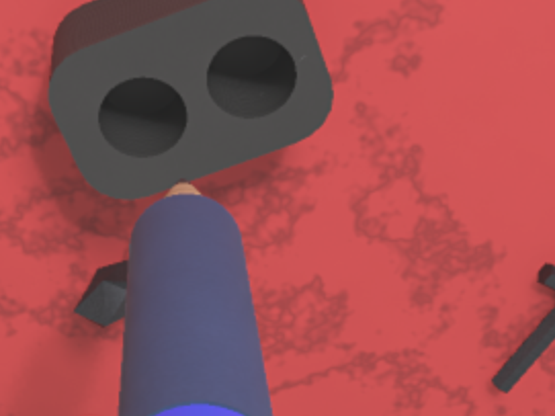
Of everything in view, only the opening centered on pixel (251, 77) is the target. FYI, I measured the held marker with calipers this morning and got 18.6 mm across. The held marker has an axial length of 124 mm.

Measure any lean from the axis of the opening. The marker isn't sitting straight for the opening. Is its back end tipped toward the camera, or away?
Toward
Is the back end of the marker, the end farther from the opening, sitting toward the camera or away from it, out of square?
Toward the camera
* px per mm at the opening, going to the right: 4.6
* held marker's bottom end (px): [182, 183]
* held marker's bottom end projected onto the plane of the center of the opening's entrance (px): [173, 93]
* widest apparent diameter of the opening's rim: 91 px
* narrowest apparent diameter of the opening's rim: 82 px
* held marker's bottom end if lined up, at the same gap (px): [271, 166]
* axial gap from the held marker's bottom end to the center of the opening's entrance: 41 mm
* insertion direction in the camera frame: [-0.03, -0.51, 0.86]
